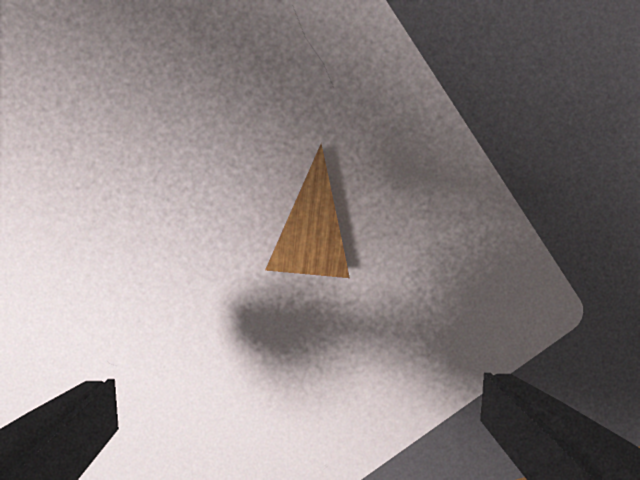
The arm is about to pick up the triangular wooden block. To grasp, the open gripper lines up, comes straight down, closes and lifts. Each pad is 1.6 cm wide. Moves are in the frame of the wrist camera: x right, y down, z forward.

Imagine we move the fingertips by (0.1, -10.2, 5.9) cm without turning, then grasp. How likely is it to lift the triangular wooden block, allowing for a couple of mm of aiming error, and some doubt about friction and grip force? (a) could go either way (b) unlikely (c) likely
a

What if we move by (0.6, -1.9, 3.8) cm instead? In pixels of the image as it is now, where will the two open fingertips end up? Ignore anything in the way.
(191, 310) and (452, 308)

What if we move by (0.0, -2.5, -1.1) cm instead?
(92, 326) and (500, 322)

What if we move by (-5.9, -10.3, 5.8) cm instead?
(68, 123) and (300, 127)

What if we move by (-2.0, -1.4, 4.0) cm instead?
(129, 322) and (388, 320)

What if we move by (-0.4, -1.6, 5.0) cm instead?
(179, 311) and (419, 309)

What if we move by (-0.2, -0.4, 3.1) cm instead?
(163, 353) and (439, 349)
